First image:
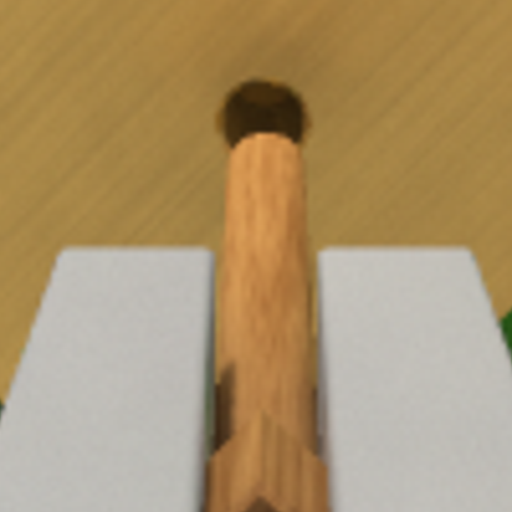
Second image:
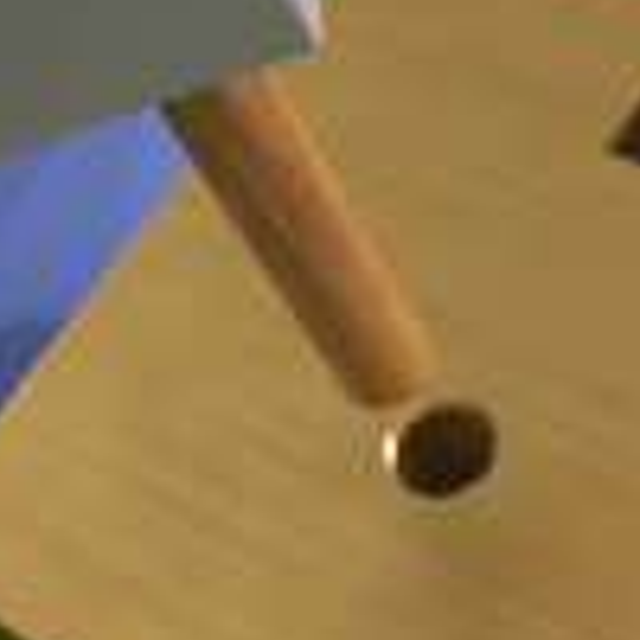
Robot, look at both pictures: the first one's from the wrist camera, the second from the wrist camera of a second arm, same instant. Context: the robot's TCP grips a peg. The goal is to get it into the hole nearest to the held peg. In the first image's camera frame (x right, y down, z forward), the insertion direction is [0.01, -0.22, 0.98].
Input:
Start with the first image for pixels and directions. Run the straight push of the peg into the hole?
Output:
Yes. It's lined up and straight, so slide it straight in.
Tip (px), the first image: (266, 170)
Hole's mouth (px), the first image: (263, 124)
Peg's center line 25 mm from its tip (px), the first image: (266, 290)
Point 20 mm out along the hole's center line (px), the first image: (260, 206)
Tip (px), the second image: (386, 367)
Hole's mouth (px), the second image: (440, 447)
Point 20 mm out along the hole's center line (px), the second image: (341, 285)
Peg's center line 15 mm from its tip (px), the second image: (304, 236)
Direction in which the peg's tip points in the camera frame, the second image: [0.47, 0.48, 0.74]
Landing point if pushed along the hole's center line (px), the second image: (438, 452)
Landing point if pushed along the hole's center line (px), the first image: (267, 126)
